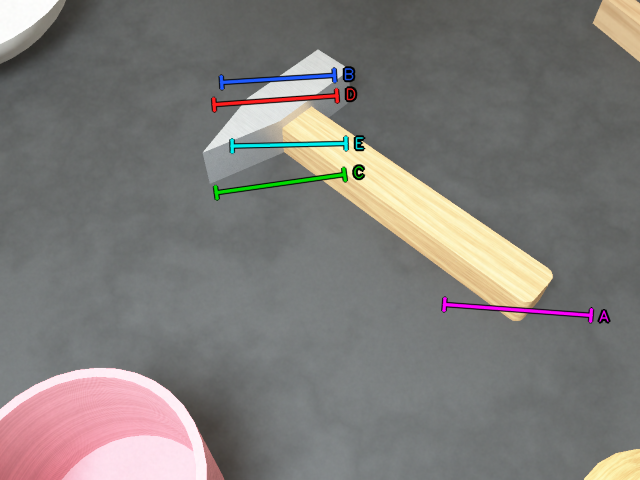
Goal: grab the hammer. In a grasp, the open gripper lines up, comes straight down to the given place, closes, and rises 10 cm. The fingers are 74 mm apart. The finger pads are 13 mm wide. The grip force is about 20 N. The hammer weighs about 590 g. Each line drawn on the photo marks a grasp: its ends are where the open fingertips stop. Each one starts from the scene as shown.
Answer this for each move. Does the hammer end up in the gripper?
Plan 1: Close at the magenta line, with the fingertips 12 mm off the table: No.
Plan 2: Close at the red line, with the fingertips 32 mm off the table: No.
